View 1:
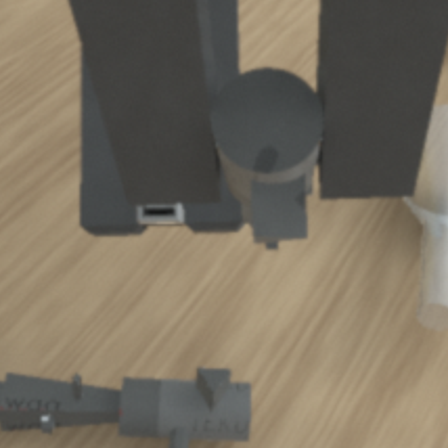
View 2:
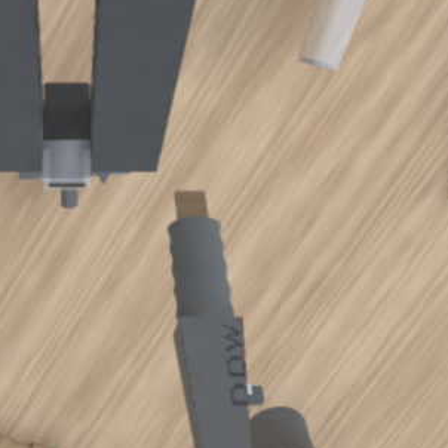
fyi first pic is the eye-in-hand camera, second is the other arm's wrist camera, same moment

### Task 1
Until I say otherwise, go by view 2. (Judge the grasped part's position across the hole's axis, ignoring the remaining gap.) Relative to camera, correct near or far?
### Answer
Near

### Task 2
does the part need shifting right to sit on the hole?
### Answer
no

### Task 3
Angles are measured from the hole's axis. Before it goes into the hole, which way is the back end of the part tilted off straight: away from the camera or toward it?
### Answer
The back end is tilted 6° toward the camera.

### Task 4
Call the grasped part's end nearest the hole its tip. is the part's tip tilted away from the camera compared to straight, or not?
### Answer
yes
